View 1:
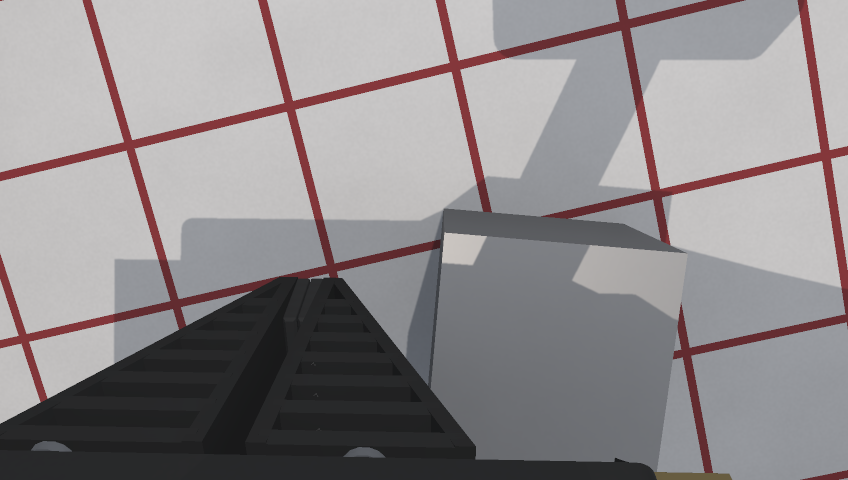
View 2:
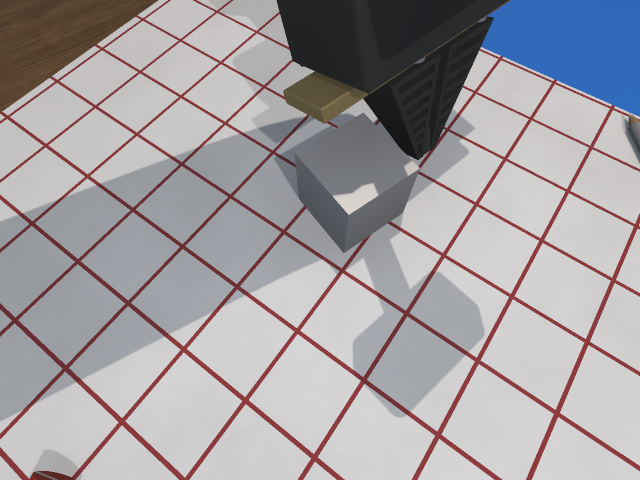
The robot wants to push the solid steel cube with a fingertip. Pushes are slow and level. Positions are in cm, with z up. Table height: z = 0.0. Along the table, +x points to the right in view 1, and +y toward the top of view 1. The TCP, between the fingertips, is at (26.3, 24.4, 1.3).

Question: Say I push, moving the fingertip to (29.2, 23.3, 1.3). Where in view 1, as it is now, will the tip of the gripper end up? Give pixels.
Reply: (455, 355)

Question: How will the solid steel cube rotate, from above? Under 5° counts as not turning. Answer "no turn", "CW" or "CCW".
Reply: CCW
